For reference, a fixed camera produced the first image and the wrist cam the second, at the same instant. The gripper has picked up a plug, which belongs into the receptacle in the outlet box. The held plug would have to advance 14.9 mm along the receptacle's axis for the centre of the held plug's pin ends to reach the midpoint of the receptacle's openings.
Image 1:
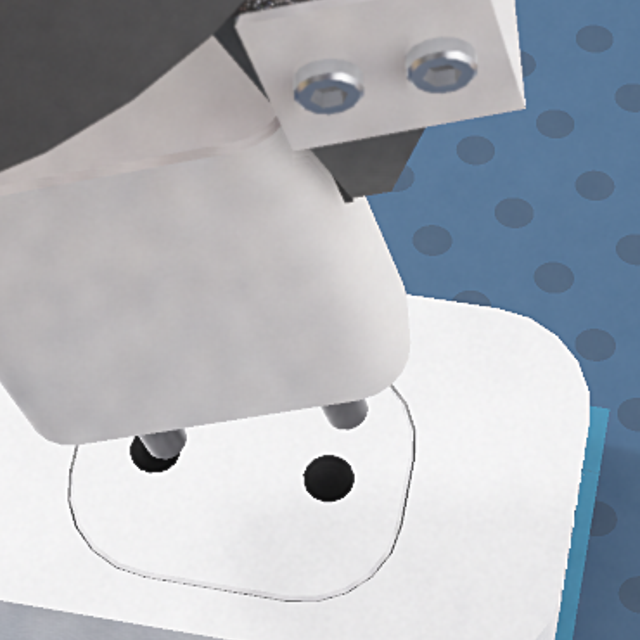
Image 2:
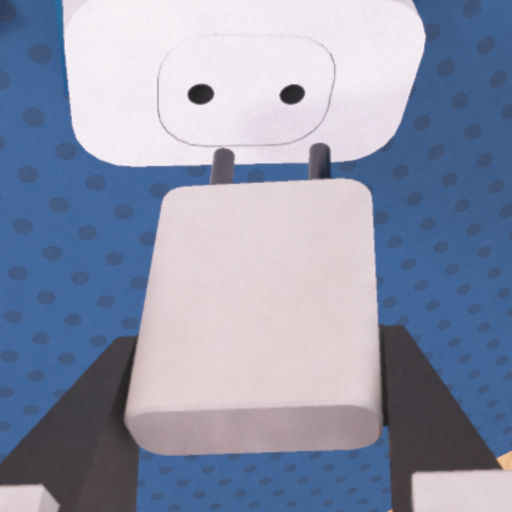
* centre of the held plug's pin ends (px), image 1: [257, 427]
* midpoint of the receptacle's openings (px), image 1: [241, 464]
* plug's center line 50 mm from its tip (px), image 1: [110, 173]
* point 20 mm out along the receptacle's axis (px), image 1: [231, 385]
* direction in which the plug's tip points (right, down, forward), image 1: [0.28, 0.43, 0.86]
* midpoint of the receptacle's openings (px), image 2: [247, 94]
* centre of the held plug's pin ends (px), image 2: [272, 151]
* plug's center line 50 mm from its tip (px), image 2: [258, 366]
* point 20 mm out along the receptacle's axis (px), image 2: [263, 163]
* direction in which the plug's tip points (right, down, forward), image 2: [0.00, -0.79, 0.61]
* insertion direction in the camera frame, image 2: [-0.21, -0.80, 0.56]
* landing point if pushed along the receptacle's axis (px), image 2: [259, 101]
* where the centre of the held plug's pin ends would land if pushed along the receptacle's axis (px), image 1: [264, 484]
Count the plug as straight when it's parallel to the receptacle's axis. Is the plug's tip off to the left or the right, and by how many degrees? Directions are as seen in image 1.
The right, 12°
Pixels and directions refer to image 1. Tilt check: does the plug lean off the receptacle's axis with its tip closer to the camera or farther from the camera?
closer
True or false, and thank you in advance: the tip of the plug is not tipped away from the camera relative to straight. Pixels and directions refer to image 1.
True
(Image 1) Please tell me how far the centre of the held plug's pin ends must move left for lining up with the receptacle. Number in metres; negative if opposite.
0.0021
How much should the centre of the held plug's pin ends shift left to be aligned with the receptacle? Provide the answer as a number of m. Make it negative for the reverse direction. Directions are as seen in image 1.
0.0021
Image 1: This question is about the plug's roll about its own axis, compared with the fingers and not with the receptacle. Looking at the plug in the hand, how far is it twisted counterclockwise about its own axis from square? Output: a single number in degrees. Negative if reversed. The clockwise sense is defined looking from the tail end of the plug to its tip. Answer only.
0
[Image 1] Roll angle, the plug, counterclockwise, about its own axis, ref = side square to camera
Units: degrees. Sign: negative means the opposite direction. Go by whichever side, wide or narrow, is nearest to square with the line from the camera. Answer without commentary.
-24
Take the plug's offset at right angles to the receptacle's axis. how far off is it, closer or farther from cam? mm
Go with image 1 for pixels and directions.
closer, 2.7 mm
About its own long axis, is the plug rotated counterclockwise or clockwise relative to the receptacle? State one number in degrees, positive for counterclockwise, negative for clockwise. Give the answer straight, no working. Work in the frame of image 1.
14
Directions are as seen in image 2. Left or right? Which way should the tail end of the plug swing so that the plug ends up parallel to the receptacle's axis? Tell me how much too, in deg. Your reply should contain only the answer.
right, 12°
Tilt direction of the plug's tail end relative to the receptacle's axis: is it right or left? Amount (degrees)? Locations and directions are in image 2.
left, 12°
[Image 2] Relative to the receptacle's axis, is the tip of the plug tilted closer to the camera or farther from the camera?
farther
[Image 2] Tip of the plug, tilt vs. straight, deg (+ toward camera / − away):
-4°
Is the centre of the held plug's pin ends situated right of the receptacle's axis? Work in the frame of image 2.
yes
